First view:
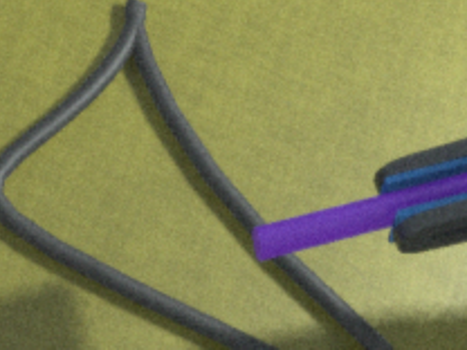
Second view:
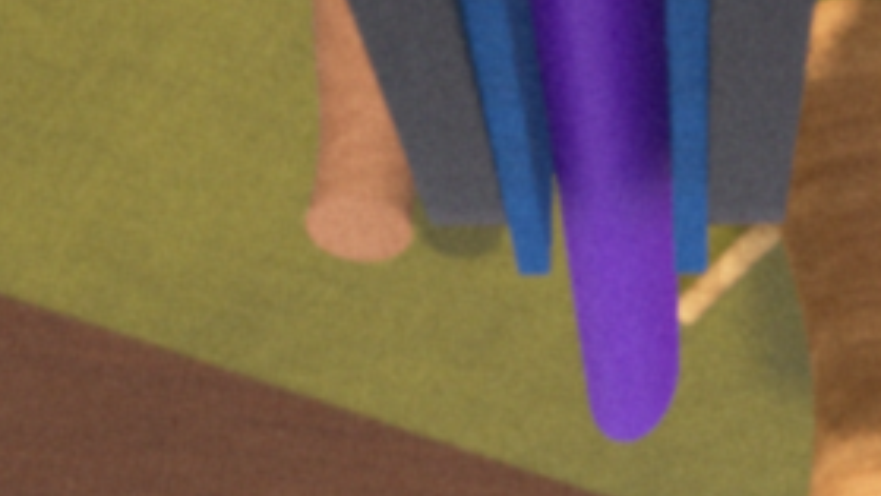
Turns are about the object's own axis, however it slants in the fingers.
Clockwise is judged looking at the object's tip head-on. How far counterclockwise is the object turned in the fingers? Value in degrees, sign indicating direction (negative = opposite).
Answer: 11.0
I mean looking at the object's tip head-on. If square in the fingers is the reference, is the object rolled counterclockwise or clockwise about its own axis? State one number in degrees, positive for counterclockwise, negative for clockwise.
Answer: 11.0
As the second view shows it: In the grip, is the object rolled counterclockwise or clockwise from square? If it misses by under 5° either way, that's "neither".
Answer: Clockwise
